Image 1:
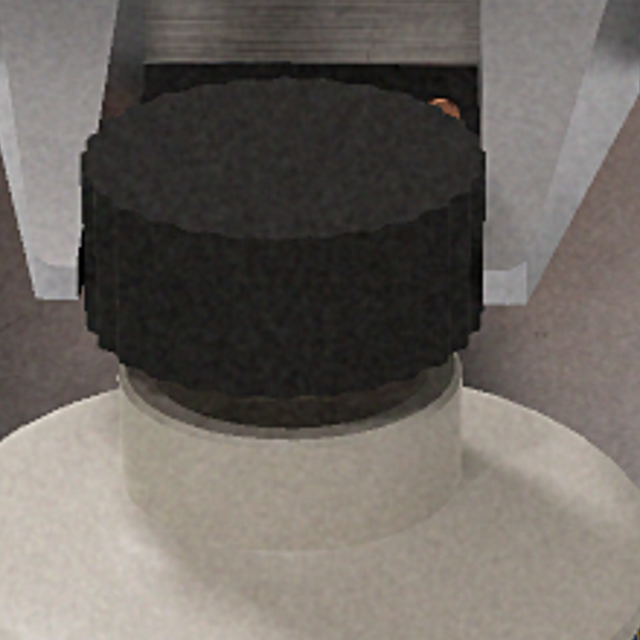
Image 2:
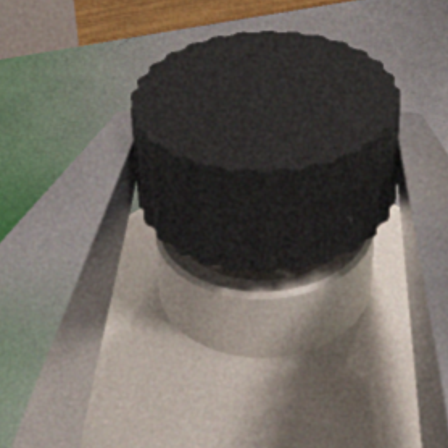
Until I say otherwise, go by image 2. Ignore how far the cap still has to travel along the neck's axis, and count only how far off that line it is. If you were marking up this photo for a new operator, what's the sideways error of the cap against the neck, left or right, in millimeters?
Right, 0.6 mm
